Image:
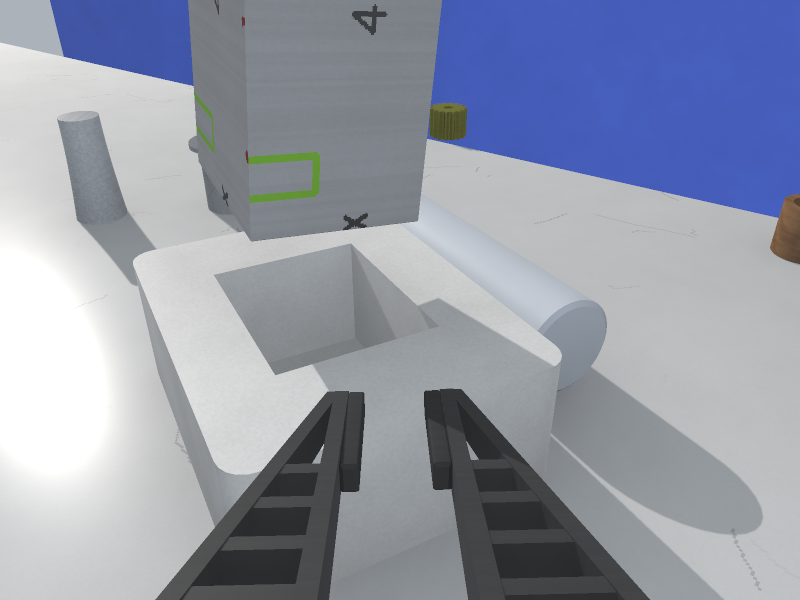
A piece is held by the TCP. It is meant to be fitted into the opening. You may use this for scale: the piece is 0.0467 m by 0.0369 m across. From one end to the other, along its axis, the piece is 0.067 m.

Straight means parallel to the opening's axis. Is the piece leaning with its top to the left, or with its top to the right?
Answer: Top to the right
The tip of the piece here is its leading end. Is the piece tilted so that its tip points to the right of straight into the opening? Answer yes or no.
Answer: no
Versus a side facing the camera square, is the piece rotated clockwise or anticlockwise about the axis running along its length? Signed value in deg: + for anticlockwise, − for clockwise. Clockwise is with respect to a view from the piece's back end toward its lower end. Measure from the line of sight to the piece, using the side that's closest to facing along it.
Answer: 19
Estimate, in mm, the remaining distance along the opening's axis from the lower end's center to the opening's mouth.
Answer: 26 mm
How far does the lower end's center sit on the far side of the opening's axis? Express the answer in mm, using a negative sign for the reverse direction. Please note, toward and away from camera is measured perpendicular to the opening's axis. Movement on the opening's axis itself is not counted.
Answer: 7
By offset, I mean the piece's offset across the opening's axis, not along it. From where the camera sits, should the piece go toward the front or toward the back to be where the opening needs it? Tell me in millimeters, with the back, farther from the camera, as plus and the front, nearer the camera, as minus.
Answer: -7 mm
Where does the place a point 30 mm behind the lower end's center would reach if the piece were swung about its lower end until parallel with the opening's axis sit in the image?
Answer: (290, 55)
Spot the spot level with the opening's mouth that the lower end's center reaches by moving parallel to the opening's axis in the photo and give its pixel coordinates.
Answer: (309, 286)
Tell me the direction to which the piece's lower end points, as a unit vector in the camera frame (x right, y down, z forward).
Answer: [-0.09, 0.86, 0.50]
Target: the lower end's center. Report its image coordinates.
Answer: (301, 190)
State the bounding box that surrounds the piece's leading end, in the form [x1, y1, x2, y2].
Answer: [198, 152, 417, 242]
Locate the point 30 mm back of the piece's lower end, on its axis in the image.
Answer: (303, 55)
